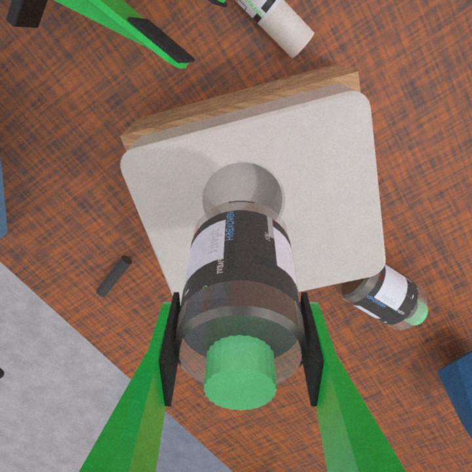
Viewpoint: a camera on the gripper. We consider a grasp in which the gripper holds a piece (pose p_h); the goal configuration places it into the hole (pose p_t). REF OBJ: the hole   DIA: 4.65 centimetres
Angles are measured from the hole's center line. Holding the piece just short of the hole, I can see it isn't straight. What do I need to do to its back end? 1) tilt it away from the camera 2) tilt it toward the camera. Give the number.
2
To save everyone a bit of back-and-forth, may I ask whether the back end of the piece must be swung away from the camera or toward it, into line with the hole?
Toward
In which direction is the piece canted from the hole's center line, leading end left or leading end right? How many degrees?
1.1° right
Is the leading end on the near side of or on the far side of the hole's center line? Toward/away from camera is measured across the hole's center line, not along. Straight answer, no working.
near side
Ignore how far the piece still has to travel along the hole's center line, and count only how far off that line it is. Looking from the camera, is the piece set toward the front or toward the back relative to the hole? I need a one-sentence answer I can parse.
It is set toward the front.
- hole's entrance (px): (242, 202)
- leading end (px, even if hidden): (240, 239)
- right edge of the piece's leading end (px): (284, 238)
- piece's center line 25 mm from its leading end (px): (240, 275)
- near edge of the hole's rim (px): (241, 163)
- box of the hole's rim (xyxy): [202, 163, 282, 237]
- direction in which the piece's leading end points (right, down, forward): [0.01, -0.59, 0.81]
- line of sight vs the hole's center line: 22.9°
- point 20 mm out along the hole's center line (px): (242, 217)
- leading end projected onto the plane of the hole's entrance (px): (239, 198)
